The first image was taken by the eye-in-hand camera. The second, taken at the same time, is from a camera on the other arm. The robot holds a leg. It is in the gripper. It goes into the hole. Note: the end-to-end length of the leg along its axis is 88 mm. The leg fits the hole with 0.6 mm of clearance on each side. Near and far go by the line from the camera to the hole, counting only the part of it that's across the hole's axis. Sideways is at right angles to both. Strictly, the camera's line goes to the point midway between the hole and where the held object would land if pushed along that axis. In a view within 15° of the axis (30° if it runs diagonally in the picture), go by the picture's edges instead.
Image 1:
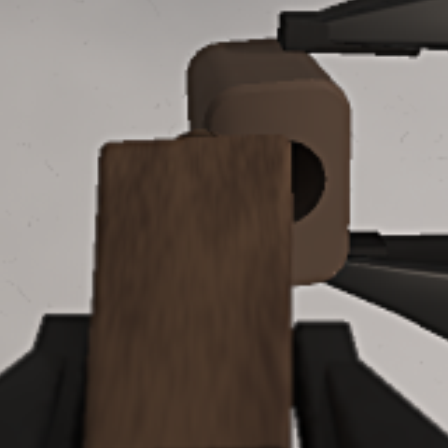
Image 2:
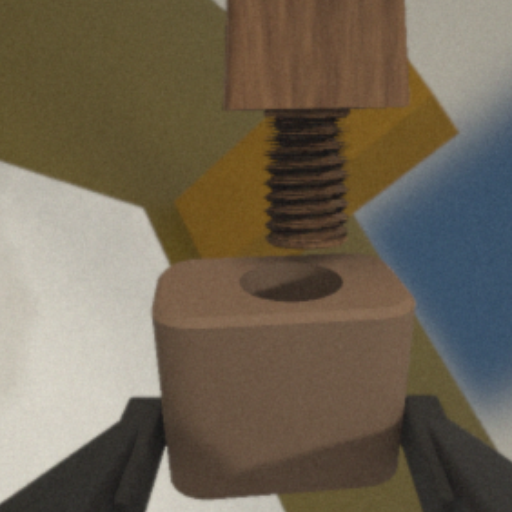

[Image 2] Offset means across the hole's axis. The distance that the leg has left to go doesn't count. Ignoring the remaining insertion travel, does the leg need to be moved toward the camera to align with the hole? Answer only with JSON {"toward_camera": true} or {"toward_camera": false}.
{"toward_camera": true}
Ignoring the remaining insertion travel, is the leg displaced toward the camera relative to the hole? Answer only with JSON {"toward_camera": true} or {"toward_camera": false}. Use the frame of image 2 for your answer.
{"toward_camera": false}
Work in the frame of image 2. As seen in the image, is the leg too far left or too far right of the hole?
Too far right
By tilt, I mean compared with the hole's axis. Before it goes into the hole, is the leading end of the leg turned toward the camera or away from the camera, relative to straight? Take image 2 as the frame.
toward
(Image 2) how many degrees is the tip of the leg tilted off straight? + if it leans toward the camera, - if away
+7°
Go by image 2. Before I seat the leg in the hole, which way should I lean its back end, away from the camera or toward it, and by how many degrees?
Toward the camera, by 7 degrees.
